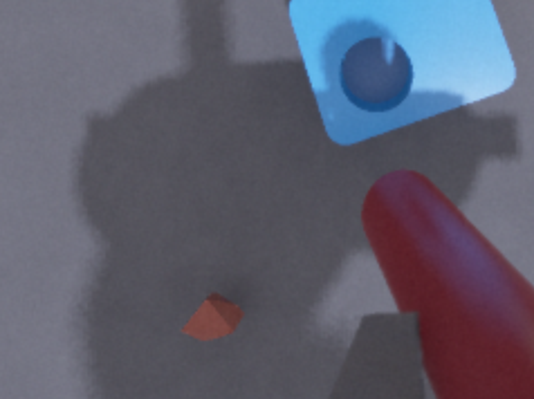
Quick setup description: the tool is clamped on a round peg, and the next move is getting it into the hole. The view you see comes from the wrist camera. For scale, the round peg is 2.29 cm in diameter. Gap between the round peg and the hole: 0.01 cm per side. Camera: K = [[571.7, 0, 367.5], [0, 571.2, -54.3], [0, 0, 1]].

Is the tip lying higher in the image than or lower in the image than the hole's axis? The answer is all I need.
lower
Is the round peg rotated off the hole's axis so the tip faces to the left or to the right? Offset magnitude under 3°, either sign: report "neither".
left
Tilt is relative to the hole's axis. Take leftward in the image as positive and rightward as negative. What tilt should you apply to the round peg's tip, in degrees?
-9°
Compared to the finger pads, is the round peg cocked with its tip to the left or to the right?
left
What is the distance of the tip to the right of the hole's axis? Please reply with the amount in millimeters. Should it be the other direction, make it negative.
7
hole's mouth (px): (376,74)
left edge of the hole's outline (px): (339,74)
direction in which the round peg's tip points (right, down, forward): [-0.16, 0.12, 0.98]
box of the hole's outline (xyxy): [339, 36, 413, 112]
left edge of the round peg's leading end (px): (367,212)
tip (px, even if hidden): (401,210)
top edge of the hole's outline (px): (376,36)
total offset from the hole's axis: 36 mm
